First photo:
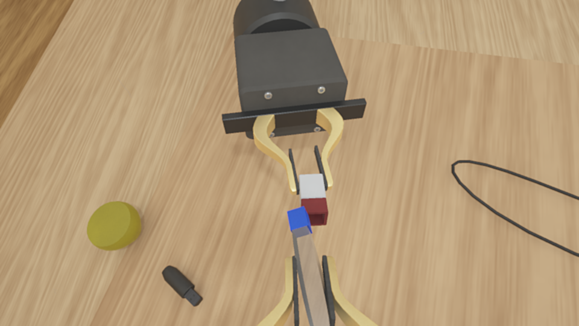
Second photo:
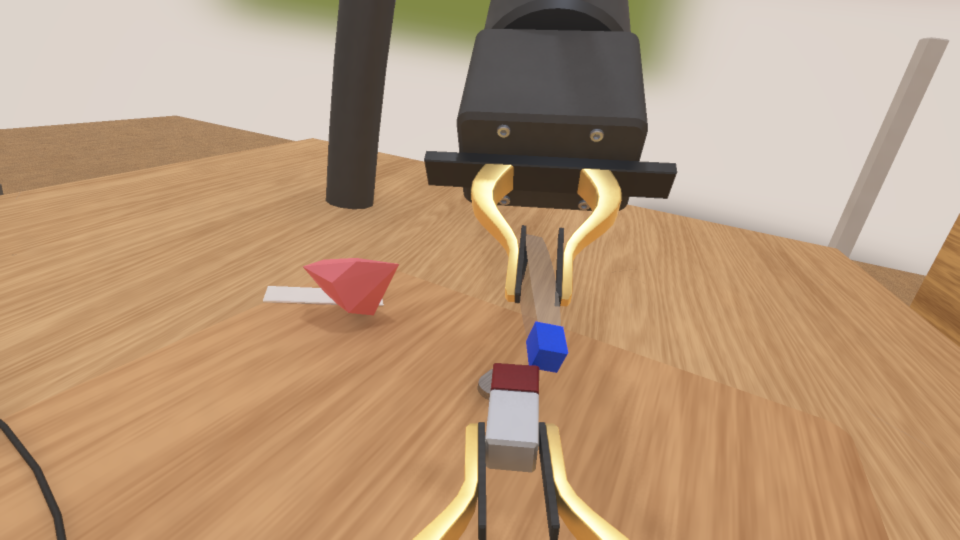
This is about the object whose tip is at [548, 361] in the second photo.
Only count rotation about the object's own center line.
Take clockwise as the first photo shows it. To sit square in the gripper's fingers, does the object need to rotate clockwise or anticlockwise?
Clockwise
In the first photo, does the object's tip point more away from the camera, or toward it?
Away
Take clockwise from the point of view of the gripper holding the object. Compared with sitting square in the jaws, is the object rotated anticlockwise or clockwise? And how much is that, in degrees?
Anticlockwise, 16°
